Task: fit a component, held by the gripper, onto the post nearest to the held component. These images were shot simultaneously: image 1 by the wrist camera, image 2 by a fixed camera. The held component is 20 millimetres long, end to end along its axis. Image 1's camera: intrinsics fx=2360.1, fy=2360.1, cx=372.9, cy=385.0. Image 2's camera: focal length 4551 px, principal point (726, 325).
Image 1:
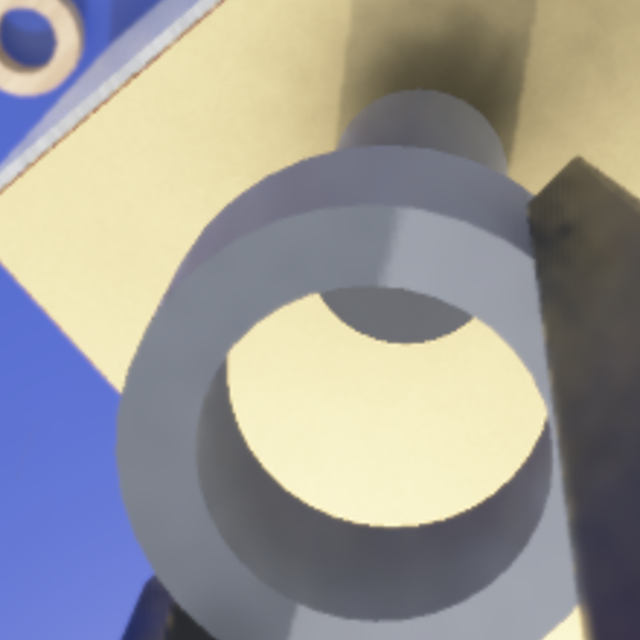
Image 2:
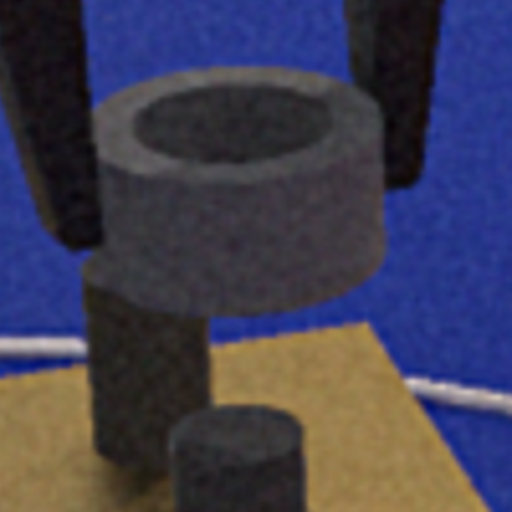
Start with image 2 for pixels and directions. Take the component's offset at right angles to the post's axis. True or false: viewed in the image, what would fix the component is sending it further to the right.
False
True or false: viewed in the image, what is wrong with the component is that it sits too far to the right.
True
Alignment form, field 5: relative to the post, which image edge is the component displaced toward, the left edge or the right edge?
Right edge
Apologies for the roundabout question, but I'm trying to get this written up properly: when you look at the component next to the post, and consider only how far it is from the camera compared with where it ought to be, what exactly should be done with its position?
Move it closer to the camera
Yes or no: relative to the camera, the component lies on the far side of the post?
Yes
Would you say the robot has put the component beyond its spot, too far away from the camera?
Yes
